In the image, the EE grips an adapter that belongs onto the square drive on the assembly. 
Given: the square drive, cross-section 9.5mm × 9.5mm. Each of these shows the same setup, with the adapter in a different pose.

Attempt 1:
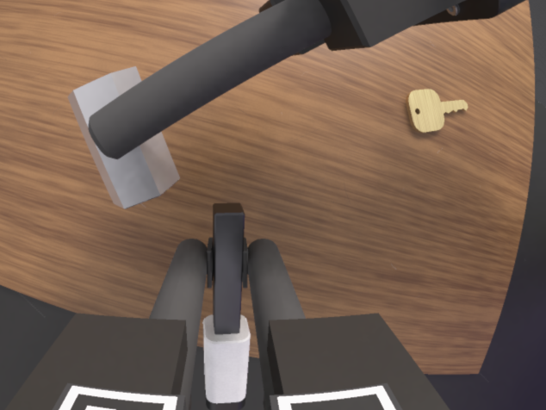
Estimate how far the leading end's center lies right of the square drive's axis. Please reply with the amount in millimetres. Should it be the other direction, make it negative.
-25.5

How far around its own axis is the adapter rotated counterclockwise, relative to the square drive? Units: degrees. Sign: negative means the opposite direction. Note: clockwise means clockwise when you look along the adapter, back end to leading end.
0

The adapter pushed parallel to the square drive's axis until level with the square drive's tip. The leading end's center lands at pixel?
[147, 209]

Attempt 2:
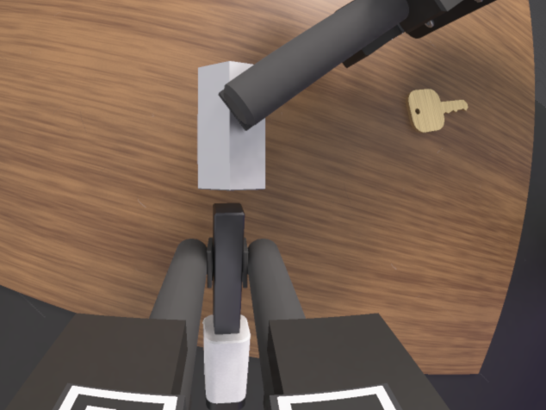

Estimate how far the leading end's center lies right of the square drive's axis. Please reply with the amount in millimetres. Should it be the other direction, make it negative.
1.3

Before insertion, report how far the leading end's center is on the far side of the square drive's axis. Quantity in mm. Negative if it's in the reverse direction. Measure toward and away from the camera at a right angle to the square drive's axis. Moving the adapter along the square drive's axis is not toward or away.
-1.0

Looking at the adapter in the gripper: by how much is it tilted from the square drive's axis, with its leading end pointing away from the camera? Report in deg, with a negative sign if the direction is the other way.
-15

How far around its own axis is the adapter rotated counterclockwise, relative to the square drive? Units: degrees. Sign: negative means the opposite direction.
19

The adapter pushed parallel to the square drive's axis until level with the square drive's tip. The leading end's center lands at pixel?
[232, 209]

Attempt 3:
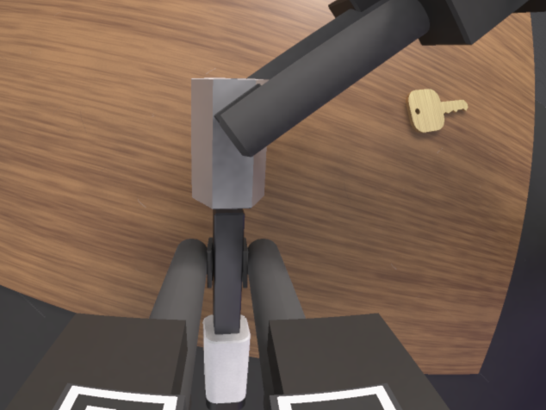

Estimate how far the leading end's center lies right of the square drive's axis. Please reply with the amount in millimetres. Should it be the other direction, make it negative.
0.0

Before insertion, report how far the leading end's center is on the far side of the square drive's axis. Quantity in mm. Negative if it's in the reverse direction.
0.0

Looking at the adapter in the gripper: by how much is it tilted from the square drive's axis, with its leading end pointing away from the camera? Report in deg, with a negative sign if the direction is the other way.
0

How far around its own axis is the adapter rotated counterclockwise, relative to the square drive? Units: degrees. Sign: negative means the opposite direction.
0

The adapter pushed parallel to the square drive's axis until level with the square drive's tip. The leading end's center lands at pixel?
[228, 207]

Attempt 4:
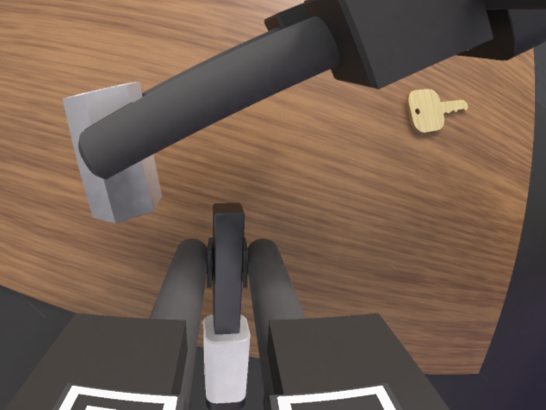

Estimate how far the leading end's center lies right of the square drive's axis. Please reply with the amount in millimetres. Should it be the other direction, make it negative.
-31.4

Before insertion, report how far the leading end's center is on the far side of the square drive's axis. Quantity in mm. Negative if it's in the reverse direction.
-1.3

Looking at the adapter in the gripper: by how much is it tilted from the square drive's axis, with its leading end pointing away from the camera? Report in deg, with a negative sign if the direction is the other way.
1

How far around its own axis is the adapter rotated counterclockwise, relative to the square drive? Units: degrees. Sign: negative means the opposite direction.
21

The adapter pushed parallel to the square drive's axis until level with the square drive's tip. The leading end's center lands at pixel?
[128, 212]

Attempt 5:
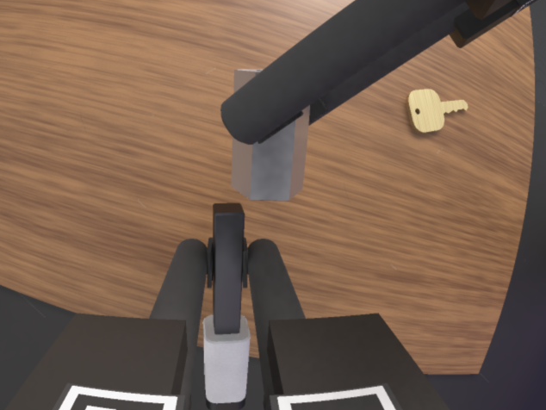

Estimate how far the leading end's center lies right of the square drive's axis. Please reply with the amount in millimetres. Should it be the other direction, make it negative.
12.1

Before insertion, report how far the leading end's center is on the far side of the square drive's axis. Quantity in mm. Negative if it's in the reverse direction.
2.0

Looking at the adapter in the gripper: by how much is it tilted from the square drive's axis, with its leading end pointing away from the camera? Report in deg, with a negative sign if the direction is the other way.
3

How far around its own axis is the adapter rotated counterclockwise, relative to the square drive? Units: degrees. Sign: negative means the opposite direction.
-8

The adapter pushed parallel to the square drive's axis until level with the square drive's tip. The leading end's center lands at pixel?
[266, 206]

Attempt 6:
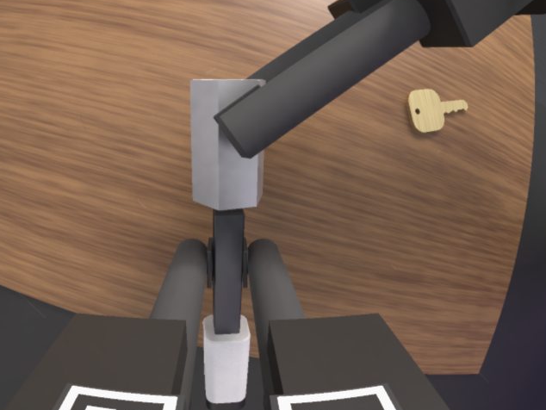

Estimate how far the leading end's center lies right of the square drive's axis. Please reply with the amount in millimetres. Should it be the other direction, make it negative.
0.0

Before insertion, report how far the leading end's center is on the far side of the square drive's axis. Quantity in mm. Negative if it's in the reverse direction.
0.0

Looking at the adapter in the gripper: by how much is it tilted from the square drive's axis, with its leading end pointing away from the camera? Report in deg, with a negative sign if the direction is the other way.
0

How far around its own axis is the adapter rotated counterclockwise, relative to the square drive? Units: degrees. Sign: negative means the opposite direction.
10

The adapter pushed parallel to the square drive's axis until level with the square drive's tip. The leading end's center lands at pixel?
[228, 207]

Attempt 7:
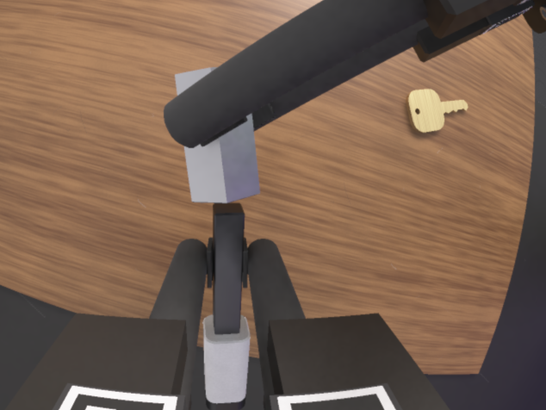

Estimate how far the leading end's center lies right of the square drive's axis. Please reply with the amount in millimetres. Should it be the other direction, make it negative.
-1.0

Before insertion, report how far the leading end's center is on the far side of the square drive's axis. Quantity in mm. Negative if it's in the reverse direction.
-3.4

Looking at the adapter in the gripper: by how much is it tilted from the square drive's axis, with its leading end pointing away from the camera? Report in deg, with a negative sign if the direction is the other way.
-5

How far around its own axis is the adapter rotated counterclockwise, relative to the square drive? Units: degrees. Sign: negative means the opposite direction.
-33

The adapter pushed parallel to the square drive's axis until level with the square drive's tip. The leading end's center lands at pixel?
[225, 211]

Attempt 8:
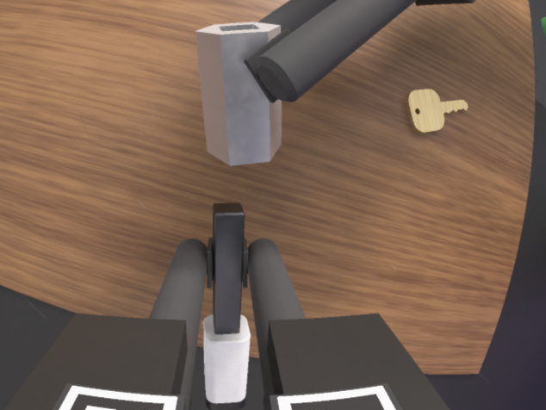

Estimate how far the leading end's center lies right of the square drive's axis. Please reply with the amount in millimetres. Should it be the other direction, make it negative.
4.7

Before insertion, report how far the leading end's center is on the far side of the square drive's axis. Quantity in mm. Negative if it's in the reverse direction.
1.1

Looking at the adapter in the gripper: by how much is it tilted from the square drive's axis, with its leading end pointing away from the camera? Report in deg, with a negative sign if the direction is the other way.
15

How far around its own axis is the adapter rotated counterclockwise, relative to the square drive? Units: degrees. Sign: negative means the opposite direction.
0

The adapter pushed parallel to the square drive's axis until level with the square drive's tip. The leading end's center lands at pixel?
[242, 206]
